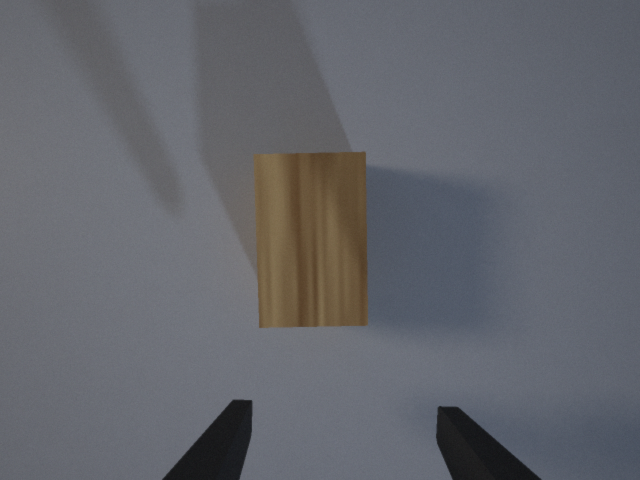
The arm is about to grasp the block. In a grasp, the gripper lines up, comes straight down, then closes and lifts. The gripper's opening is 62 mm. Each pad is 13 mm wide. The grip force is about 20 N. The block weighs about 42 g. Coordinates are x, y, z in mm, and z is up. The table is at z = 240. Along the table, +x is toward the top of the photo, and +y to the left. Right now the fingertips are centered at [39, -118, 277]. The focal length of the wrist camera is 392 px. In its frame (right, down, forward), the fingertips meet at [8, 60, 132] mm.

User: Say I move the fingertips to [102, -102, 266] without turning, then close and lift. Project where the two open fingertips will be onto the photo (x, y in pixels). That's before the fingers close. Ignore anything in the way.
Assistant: [211, 229] and [387, 234]

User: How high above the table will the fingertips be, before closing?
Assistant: 26 mm

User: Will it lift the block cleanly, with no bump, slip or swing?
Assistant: Yes.

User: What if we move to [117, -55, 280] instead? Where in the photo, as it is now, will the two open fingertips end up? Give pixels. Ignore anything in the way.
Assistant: [48, 182] and [246, 188]
